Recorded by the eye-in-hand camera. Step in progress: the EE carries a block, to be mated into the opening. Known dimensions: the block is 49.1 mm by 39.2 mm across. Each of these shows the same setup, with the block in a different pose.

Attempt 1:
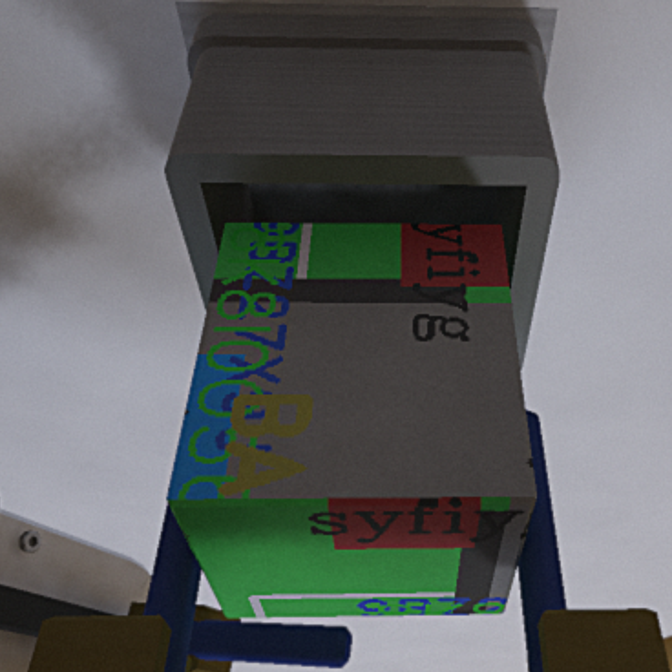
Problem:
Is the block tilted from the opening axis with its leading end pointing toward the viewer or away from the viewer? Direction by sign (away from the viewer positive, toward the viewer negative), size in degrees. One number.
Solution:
0.1
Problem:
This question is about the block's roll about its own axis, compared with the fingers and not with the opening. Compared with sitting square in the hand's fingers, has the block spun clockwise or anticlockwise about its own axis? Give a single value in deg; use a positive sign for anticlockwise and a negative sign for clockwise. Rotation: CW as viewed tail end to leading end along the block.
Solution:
0.0
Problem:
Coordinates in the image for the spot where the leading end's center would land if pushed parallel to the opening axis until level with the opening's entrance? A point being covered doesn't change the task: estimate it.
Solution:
(368, 296)

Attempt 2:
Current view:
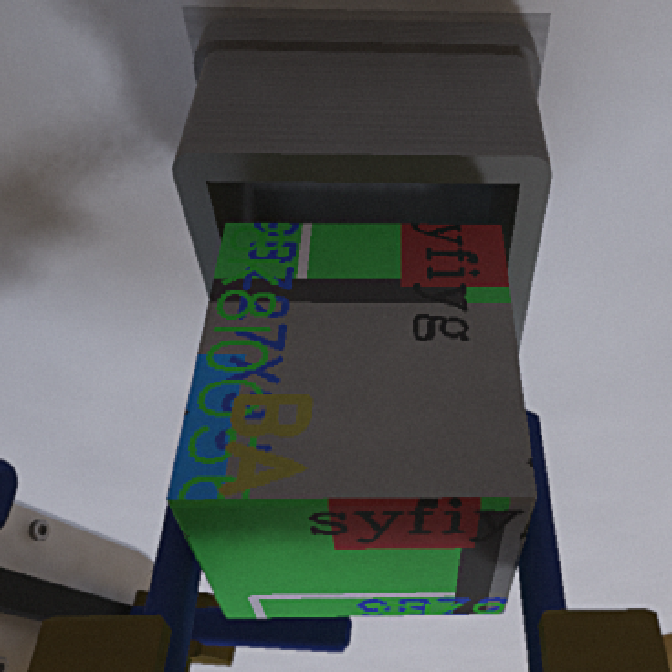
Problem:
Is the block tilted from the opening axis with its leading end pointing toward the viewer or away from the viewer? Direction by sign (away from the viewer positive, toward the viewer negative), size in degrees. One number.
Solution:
0.0
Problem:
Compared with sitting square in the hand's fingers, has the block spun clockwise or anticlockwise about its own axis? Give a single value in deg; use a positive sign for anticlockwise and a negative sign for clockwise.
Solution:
0.0
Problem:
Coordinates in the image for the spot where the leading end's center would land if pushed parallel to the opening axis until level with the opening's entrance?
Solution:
(369, 280)

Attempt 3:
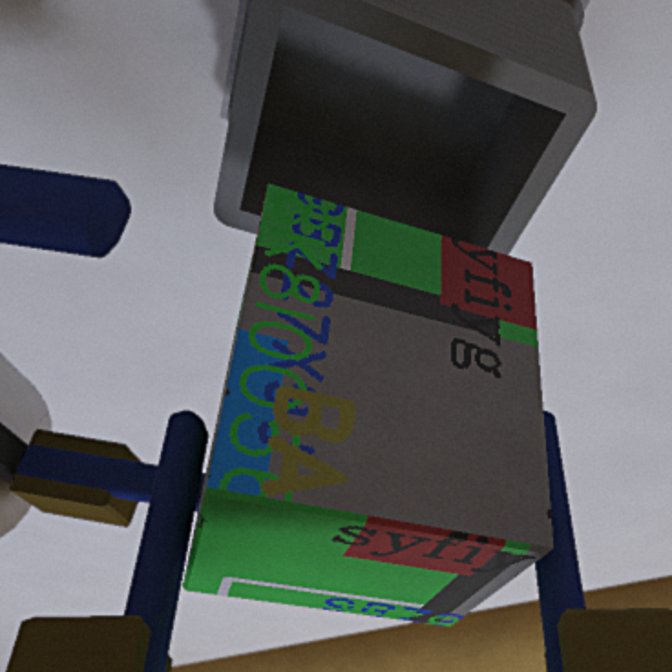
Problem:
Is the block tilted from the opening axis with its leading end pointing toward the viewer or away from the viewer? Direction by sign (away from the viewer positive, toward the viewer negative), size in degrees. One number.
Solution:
-3.0
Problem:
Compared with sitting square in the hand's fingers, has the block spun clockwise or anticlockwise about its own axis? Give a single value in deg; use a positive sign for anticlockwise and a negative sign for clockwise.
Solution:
-18.7
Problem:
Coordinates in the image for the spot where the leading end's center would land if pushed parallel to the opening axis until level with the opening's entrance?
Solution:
(379, 200)

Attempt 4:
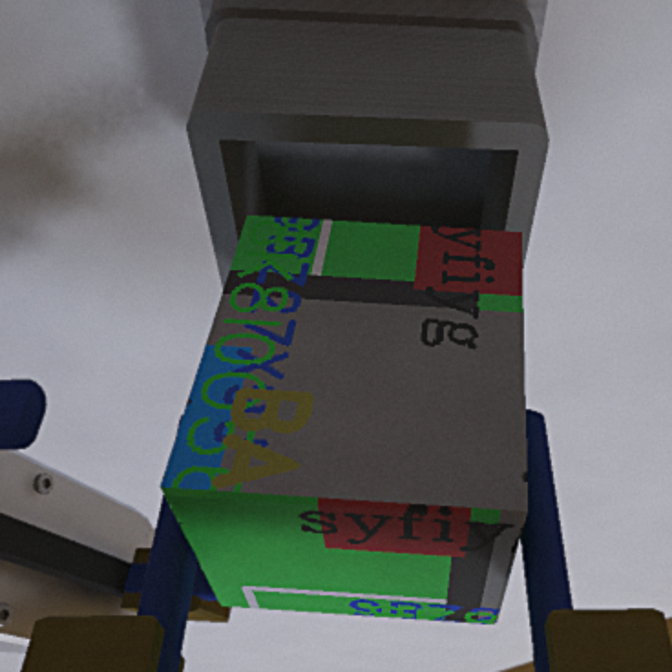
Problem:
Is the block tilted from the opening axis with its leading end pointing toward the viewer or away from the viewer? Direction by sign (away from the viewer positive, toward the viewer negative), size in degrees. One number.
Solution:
-0.7
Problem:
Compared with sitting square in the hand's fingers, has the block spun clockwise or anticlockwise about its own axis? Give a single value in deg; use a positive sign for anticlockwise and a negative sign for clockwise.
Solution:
0.0
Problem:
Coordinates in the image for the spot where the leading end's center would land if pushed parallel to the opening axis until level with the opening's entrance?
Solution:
(387, 244)

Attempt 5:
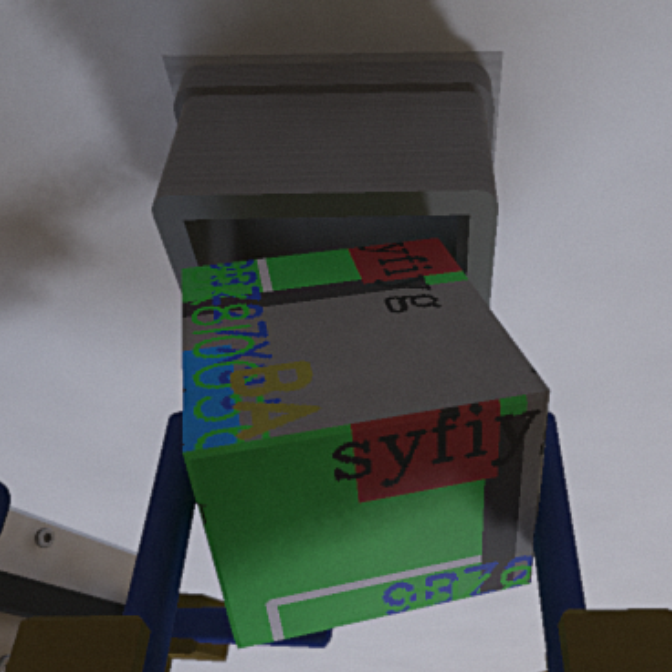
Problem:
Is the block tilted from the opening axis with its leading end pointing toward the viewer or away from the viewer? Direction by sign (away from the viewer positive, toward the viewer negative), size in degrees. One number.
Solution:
19.0
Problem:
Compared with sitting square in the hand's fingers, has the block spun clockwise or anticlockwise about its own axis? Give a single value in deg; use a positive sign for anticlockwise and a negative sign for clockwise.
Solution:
2.1
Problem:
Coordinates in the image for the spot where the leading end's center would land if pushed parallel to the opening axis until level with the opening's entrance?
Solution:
(327, 294)
